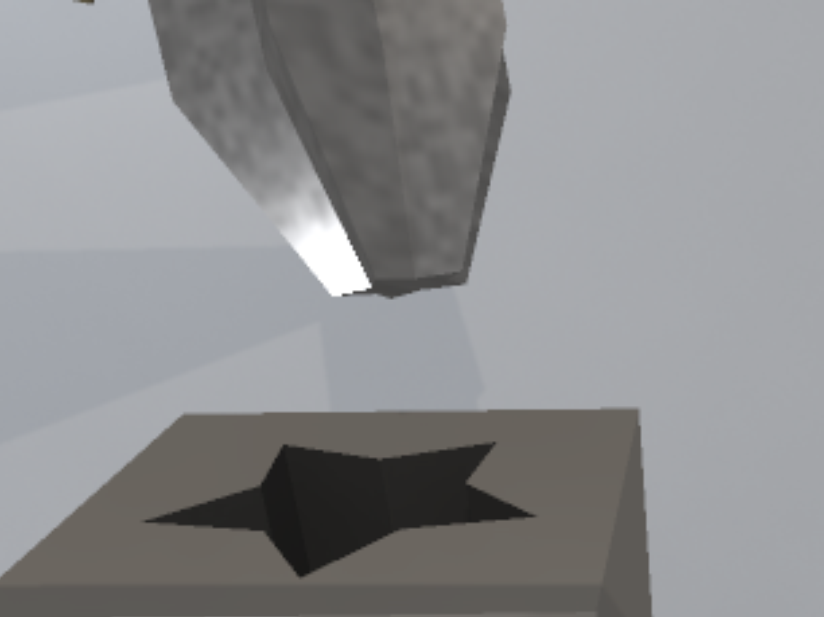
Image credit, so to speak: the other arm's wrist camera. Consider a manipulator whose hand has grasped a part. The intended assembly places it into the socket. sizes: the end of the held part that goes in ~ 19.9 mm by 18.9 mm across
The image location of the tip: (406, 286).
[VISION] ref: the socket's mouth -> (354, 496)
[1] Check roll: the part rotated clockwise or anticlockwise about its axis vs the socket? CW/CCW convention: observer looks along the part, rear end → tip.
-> Clockwise
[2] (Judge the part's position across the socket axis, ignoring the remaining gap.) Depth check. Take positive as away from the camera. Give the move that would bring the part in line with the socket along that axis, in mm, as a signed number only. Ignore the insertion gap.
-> +2.1
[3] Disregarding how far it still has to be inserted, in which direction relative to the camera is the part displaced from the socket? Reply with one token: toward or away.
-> toward
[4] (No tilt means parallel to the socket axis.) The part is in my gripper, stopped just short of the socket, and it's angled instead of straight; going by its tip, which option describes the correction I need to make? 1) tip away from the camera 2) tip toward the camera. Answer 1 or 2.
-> 1
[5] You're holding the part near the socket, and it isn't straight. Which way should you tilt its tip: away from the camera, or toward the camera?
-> away
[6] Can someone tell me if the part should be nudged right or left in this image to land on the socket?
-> It should be nudged left.
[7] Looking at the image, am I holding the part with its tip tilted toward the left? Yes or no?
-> No
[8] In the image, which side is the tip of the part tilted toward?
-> Right
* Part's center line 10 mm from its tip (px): (366, 102)
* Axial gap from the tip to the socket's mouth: 13.1 mm
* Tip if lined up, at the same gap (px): (315, 284)
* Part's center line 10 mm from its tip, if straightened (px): (377, 96)
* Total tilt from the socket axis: 21°
